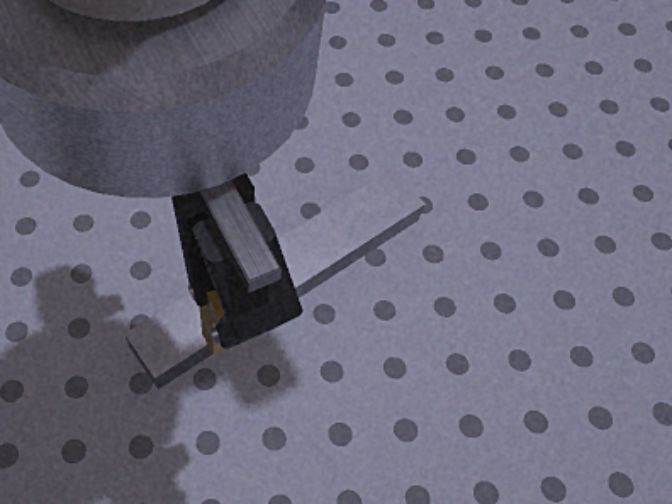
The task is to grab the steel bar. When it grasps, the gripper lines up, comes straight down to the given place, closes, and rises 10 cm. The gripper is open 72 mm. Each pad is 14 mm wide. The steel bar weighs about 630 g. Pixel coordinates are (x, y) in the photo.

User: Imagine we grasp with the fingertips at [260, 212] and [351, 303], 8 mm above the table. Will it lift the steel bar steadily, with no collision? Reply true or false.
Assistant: true
